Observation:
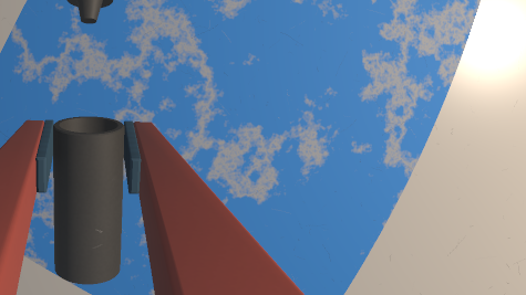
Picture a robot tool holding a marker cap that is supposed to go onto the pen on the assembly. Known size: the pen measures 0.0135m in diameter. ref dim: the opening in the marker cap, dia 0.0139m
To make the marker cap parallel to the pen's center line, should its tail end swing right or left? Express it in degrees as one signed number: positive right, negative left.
-2

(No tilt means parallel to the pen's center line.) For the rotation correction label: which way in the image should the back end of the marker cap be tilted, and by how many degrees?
Left, 2°

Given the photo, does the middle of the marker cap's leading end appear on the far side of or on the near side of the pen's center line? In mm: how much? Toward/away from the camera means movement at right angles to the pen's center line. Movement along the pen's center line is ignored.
1.3 mm to the near side

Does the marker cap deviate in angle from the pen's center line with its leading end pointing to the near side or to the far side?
Near side
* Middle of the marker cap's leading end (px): (88, 124)
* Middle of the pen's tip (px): (88, 20)
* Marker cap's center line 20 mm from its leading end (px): (88, 202)
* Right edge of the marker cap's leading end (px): (124, 124)
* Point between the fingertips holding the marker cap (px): (88, 135)
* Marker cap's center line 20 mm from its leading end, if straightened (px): (84, 209)
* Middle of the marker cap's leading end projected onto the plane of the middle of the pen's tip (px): (93, 19)
